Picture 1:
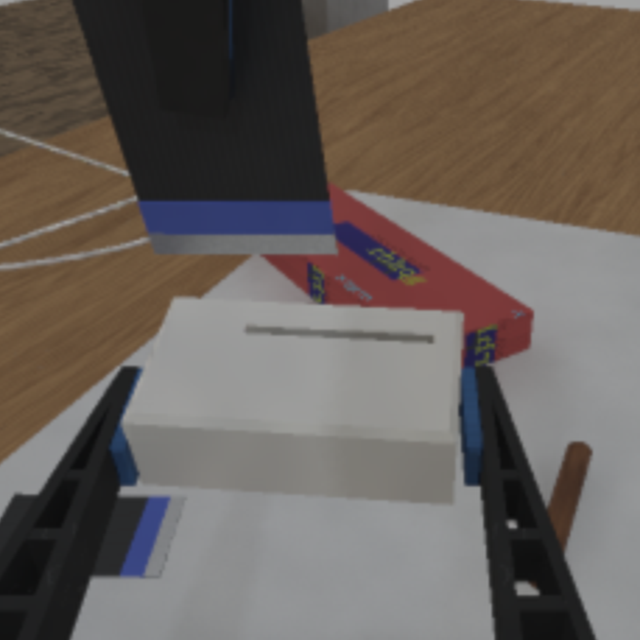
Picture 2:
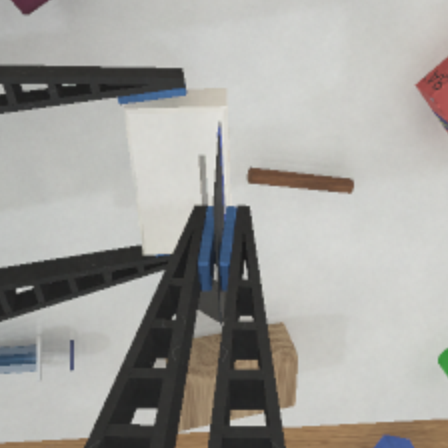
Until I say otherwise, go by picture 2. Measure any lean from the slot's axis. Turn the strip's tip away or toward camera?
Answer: toward
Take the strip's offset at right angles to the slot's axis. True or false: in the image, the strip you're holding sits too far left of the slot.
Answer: False
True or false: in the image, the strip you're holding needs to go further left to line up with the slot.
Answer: True
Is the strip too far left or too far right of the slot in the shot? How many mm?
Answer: Right, 4.8 mm
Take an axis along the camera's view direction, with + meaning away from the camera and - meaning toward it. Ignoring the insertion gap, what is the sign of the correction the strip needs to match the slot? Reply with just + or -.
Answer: +
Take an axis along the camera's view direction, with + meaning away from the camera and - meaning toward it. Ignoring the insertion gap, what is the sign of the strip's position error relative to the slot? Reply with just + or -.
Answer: -
